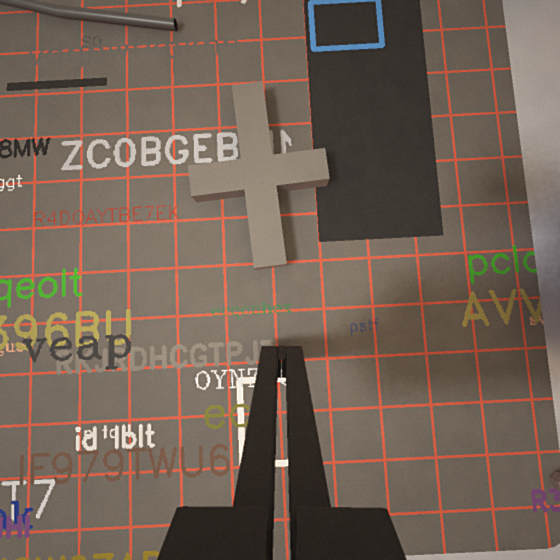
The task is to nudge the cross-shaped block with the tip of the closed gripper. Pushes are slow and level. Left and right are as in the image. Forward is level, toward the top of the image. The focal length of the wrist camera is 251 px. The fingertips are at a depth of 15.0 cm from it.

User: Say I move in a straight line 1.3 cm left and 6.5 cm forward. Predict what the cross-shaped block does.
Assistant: It slides along with almost no turn.

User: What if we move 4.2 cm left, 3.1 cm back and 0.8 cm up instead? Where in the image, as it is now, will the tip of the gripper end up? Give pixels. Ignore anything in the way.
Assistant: [206, 413]

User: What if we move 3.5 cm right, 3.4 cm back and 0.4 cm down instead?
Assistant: [339, 409]

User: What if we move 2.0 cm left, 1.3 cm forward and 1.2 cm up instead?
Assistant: [245, 335]

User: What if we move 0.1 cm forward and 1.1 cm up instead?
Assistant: [281, 357]
